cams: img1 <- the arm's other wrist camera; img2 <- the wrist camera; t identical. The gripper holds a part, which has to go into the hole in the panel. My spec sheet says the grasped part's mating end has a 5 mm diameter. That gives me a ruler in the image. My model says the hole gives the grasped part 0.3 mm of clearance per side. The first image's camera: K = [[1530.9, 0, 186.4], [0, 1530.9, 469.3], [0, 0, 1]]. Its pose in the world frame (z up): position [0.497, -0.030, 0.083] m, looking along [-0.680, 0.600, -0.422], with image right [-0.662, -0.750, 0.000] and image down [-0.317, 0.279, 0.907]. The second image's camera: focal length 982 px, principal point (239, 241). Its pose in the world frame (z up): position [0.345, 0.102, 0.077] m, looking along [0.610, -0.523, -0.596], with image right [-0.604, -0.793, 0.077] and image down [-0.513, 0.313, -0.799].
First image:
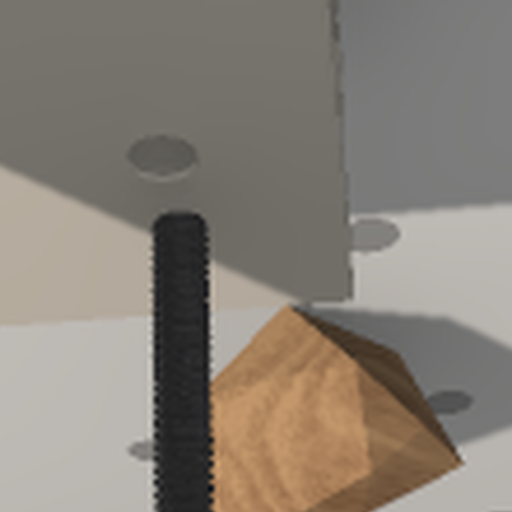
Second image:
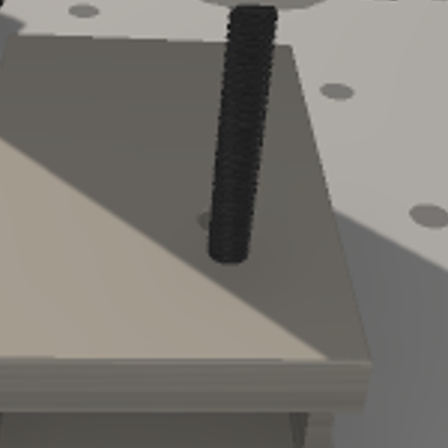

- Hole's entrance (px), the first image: (162, 158)
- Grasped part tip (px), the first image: (179, 224)
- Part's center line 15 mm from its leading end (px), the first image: (182, 380)
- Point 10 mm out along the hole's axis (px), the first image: (161, 262)
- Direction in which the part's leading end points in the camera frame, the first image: [-0.02, -0.92, 0.39]
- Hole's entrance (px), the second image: (220, 219)
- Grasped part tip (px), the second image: (227, 252)
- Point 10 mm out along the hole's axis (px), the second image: (226, 150)
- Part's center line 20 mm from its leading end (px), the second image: (243, 103)
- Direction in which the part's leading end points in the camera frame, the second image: [-0.09, 0.78, 0.62]
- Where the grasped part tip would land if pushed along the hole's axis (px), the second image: (227, 260)
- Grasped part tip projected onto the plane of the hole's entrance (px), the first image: (180, 214)
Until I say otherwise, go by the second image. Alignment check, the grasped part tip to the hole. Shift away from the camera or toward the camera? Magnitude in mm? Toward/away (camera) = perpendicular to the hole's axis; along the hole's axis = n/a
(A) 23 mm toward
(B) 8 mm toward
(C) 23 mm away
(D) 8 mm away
D
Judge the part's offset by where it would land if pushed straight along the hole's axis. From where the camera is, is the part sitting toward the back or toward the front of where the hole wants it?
front
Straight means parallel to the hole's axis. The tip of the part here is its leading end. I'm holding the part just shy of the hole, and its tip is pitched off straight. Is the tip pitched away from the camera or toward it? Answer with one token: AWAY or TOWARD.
AWAY
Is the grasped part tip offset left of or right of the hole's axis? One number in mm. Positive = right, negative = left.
1
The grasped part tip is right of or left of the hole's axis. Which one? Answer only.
Right
